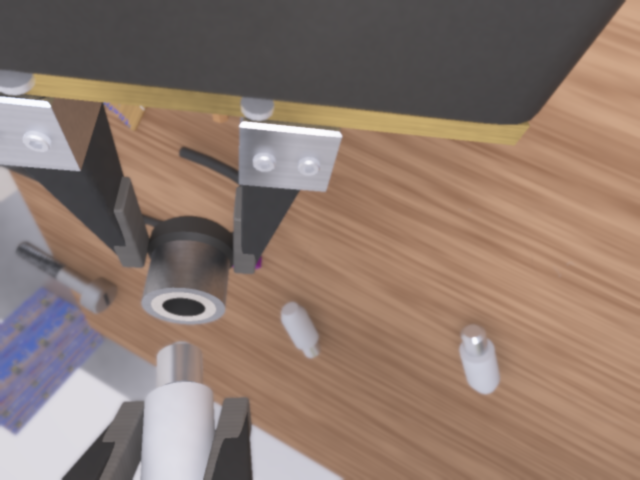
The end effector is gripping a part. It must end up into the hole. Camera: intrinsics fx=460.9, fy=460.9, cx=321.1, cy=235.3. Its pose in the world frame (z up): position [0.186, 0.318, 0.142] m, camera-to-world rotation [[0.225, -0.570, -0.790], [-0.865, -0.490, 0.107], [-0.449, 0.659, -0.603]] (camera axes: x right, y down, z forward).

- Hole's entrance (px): [184, 307]
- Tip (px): [180, 349]
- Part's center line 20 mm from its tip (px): [179, 422]
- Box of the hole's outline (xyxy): [161, 297, 205, 316]
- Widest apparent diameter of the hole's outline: 44 px
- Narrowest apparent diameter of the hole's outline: 19 px
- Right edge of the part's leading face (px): [195, 349]
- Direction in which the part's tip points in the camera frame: [-0.21, -0.70, 0.68]
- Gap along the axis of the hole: 0.0115 m
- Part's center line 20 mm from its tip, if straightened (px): [167, 428]
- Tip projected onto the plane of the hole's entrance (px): [186, 311]

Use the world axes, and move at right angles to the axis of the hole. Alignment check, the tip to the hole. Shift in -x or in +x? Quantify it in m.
0.0024 m +x

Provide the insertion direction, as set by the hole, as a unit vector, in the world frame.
[0.00, 0.49, -0.87]

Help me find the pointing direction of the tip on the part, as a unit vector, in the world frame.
[-0.19, 0.60, -0.78]

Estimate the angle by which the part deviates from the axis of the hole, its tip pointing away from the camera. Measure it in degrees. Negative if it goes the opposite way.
+12

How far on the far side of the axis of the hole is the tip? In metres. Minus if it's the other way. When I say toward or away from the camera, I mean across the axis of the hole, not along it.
+0.0024
